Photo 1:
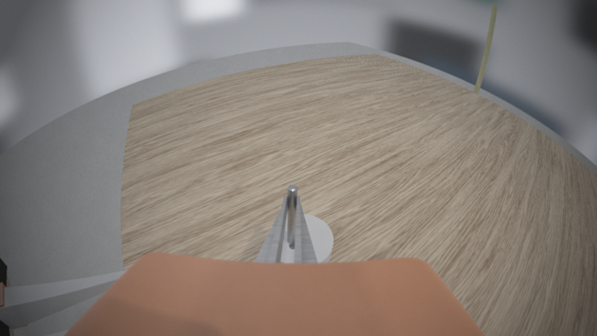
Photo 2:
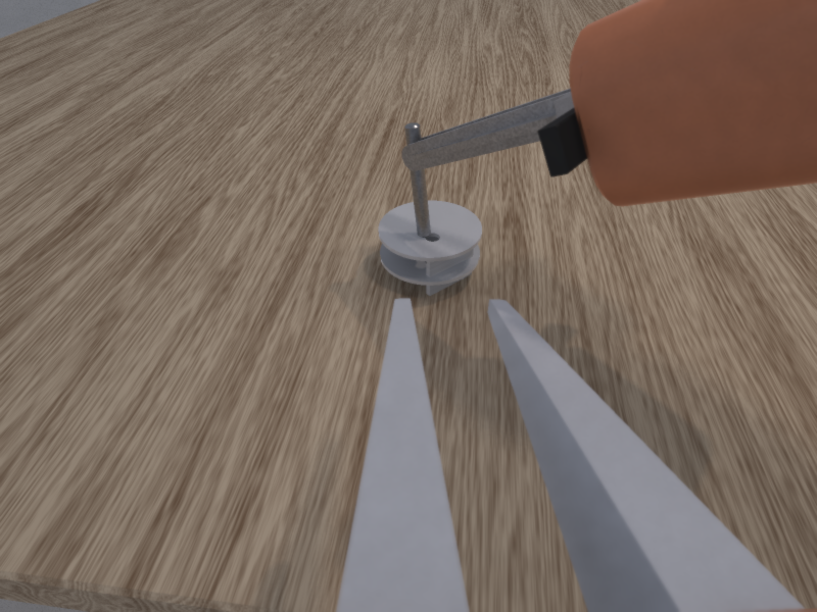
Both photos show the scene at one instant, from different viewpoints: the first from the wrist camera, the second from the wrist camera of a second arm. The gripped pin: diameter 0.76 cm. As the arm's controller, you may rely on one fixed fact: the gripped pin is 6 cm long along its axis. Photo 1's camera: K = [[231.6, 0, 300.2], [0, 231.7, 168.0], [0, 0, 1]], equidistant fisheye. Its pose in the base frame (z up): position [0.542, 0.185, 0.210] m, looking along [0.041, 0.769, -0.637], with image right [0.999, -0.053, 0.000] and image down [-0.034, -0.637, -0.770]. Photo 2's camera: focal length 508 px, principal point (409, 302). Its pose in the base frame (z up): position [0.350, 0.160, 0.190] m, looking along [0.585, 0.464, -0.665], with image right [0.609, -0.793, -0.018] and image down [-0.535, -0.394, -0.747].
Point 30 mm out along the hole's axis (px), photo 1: (292, 226)
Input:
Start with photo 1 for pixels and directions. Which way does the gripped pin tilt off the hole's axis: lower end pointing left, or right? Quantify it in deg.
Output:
Left, 3°
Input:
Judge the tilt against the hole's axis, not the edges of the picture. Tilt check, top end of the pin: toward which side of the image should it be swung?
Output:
Left
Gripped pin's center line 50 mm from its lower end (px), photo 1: (292, 197)
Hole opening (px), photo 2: (432, 237)
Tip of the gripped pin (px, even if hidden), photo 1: (291, 241)
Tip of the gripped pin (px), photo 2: (424, 235)
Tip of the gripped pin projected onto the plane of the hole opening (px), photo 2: (424, 236)
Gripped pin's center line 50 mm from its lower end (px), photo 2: (414, 145)
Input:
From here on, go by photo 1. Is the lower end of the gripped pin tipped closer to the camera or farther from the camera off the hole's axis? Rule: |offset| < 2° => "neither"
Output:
Closer
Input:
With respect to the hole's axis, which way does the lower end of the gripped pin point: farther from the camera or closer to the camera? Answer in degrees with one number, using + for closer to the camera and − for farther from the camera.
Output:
+9
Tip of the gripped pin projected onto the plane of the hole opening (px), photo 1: (291, 241)
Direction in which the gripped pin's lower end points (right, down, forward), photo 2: [0.11, 0.83, 0.55]
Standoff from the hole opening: 0.6 mm
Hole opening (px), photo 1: (293, 245)
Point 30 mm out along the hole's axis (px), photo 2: (433, 188)
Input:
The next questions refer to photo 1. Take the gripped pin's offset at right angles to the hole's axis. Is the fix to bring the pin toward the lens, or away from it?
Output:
Toward the lens, 4.4 mm.
